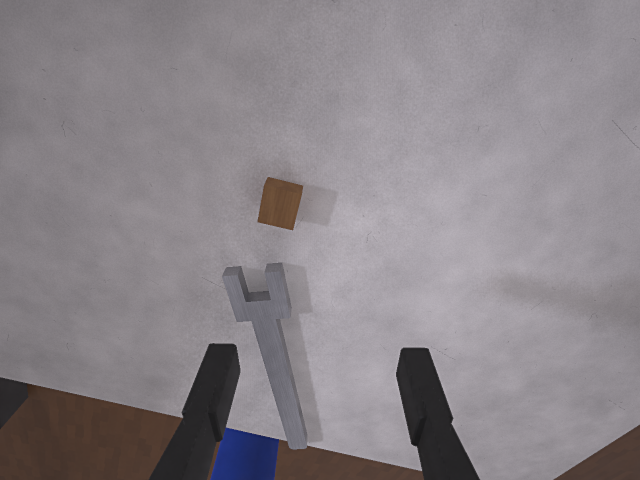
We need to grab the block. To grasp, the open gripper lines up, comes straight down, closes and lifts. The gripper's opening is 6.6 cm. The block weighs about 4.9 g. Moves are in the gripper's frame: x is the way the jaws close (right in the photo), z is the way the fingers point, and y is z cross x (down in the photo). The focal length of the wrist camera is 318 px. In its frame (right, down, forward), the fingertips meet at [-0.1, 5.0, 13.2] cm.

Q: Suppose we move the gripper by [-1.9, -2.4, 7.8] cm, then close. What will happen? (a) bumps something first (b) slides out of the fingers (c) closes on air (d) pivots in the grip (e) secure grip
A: c

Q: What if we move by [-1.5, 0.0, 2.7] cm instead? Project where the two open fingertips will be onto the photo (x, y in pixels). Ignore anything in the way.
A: [222, 311] and [356, 314]

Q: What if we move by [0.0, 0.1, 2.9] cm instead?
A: [252, 311] and [386, 314]
